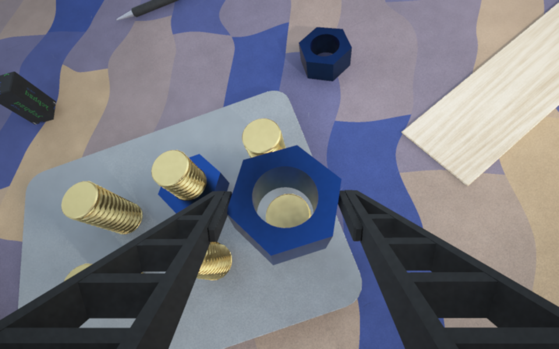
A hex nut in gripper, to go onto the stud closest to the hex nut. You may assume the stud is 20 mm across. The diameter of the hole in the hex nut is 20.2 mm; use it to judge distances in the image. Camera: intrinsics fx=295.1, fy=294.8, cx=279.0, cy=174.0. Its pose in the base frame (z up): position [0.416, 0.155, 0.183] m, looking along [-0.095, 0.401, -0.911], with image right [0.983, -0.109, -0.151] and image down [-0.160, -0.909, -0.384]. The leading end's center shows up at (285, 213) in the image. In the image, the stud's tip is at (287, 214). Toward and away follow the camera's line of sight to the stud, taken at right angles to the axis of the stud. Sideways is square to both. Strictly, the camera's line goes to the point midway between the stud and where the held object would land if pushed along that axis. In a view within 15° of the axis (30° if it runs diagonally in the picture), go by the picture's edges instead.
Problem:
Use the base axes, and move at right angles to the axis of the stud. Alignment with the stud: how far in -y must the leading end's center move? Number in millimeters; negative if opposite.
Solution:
-4.7

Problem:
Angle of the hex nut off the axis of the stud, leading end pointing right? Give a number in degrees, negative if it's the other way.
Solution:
-8

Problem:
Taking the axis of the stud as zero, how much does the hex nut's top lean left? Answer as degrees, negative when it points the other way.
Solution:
-8

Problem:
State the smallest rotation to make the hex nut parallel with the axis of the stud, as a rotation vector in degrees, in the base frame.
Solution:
[2, -8, 0]

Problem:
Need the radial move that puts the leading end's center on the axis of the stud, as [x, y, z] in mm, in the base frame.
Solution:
[-1.0, 4.7, 0.0]

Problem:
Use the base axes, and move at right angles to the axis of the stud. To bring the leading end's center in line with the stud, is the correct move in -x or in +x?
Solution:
-x

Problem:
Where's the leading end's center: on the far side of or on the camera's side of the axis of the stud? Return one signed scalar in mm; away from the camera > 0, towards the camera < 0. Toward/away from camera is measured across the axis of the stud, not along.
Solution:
-4.8

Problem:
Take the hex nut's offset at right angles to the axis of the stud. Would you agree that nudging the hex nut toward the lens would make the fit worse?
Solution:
Yes

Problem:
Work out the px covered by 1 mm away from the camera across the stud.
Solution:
2.3

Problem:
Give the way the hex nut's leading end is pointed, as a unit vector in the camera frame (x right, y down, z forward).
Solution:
[0.02, 0.44, 0.90]

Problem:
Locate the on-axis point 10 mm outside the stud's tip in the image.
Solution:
(284, 208)

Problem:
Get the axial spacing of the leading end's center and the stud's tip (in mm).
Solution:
19.4 mm

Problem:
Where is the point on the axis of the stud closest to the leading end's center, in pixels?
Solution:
(281, 201)

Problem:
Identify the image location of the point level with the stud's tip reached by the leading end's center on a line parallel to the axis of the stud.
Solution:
(291, 225)
